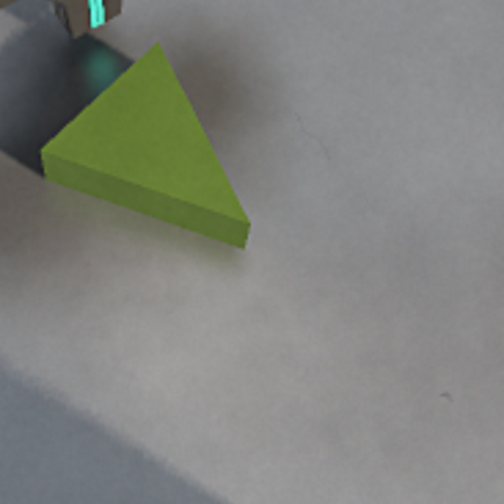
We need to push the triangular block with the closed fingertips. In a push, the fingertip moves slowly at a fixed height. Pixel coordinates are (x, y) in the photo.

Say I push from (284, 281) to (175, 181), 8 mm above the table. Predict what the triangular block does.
It slides along with almost no turn.
